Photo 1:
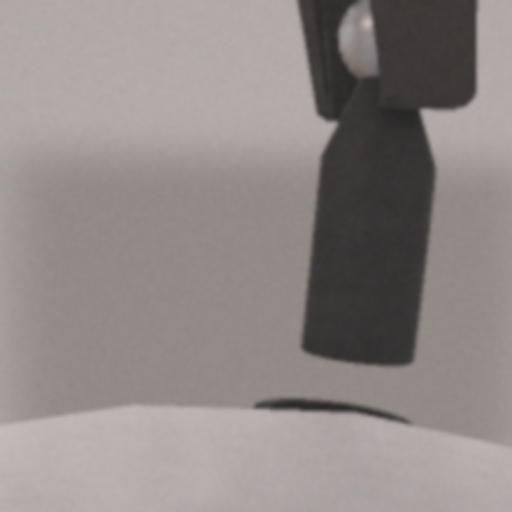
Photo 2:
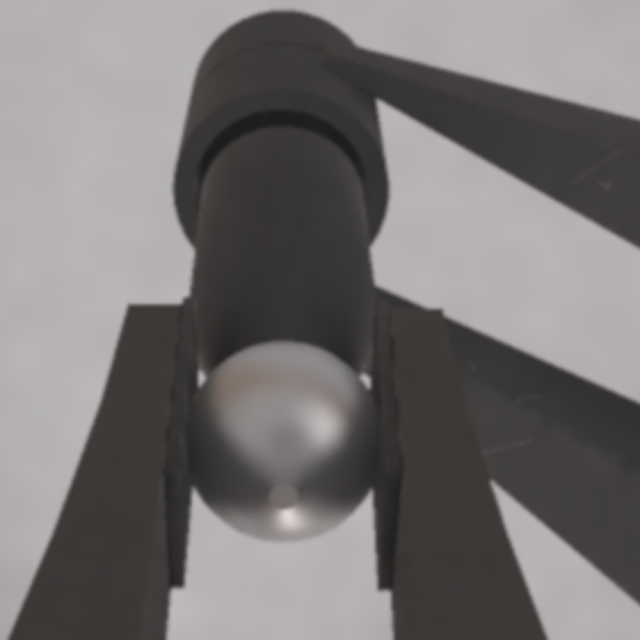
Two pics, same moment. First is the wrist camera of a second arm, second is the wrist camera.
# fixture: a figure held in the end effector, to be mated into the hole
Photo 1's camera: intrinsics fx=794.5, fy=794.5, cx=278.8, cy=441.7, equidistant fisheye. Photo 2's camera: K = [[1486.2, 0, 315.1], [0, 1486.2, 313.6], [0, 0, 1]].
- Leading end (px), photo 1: (357, 356)
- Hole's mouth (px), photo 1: (333, 415)
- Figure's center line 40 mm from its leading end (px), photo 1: (382, 122)
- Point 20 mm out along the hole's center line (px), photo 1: (348, 298)
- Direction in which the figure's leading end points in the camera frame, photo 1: [-0.10, 0.96, 0.25]
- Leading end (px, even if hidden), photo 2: (282, 201)
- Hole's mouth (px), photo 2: (281, 192)
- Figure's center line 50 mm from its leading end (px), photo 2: (283, 414)
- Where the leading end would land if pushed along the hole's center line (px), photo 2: (283, 171)
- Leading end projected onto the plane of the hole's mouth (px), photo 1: (349, 415)

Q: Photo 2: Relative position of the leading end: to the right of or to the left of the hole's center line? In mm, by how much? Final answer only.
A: 0 mm

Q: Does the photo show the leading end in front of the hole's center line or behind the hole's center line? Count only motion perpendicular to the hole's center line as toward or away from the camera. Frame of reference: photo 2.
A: In front

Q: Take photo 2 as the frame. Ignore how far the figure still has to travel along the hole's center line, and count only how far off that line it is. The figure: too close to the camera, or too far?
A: Too close

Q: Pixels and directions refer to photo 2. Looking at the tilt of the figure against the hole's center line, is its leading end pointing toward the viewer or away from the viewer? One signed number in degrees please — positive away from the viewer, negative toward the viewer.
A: -1

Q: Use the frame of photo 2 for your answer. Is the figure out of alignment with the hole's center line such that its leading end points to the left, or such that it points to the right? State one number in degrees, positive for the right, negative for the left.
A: -1
